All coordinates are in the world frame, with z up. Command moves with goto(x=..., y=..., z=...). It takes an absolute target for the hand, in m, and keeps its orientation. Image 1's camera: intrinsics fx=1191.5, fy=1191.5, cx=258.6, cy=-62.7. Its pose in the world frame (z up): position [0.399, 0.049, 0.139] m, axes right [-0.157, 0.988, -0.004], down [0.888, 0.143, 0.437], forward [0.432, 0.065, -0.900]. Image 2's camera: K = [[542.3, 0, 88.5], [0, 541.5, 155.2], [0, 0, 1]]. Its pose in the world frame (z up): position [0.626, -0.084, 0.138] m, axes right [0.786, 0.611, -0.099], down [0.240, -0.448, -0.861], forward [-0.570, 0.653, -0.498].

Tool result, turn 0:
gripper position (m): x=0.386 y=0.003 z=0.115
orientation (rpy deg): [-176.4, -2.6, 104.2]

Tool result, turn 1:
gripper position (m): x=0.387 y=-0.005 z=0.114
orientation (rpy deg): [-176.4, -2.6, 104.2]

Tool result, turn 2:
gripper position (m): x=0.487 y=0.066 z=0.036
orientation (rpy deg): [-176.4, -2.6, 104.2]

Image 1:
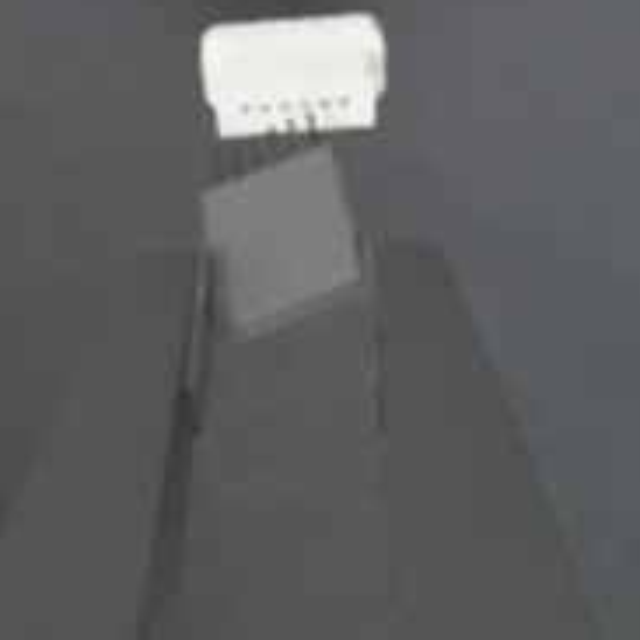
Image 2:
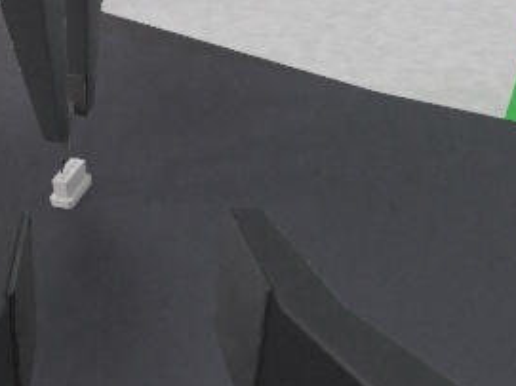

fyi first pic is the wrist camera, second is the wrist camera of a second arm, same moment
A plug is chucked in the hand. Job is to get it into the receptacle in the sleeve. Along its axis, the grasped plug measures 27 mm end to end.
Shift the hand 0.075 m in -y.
goto(x=0.487, y=-0.009, z=0.036)
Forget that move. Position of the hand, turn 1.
x=0.387 y=-0.005 z=0.114
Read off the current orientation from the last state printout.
[-176.4, -2.6, 104.2]
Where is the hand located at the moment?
x=0.487 y=0.066 z=0.036
